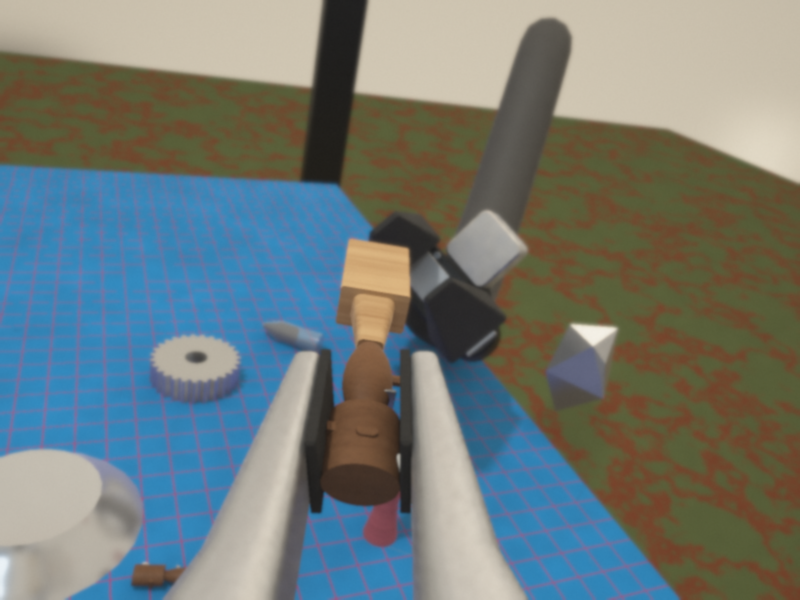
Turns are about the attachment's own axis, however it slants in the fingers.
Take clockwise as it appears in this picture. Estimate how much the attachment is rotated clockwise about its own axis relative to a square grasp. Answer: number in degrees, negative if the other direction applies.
+11
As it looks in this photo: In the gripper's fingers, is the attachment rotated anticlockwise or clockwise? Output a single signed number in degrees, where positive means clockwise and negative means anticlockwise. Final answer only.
+11
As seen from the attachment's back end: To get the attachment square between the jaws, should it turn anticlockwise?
yes
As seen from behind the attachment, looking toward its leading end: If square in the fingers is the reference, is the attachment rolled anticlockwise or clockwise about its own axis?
clockwise
